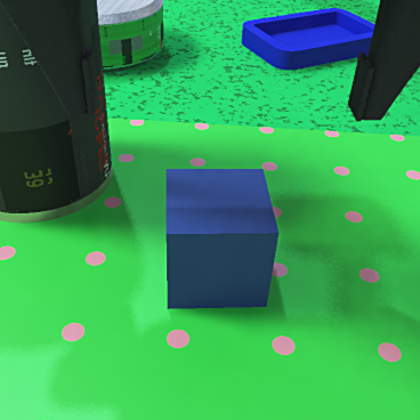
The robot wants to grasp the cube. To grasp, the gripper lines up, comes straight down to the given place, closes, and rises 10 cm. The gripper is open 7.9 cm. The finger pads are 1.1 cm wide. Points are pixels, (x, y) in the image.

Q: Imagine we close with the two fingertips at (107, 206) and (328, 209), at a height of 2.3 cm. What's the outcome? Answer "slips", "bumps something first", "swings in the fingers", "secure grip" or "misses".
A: secure grip
